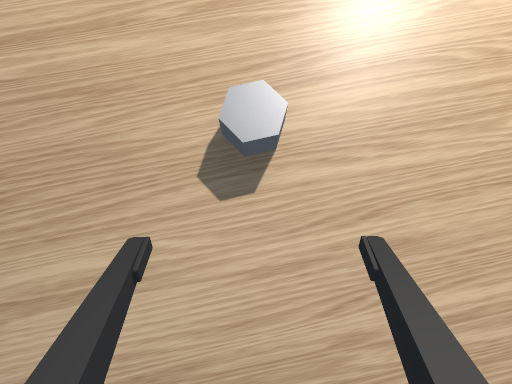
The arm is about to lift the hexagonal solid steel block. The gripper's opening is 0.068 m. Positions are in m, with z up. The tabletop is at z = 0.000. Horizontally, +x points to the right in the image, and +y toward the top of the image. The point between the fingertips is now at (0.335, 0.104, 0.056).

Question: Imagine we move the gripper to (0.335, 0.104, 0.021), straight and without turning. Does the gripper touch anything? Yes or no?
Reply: No
